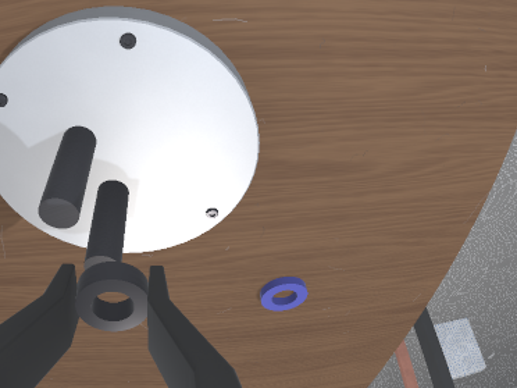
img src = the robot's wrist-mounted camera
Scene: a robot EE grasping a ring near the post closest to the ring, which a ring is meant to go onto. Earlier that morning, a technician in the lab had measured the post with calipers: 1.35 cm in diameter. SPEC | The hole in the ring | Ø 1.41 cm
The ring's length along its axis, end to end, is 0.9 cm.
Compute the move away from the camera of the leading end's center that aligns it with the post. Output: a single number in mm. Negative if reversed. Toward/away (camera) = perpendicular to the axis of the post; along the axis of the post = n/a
1.2

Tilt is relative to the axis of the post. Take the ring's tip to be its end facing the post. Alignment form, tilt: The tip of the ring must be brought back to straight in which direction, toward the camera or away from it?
The tip must be brought back 11° toward the camera.

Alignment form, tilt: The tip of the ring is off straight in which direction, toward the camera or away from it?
The tip is off straight by 11° away from the camera.

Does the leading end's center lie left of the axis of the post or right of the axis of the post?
Right

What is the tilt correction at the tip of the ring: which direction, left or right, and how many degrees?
Right, 3°

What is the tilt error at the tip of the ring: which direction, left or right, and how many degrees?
Left, 3°

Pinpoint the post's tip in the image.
[102, 267]

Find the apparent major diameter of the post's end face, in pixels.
37

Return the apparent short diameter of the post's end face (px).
23

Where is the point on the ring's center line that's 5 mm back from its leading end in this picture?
[112, 298]

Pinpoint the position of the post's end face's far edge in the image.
[101, 278]

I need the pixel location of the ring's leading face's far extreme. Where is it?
[110, 312]

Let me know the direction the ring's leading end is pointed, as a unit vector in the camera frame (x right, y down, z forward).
[-0.06, -0.52, 0.85]

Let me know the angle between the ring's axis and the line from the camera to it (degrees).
44

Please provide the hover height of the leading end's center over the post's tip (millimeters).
9.0

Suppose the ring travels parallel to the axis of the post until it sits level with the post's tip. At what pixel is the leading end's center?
[115, 267]

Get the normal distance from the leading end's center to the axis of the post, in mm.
4.8
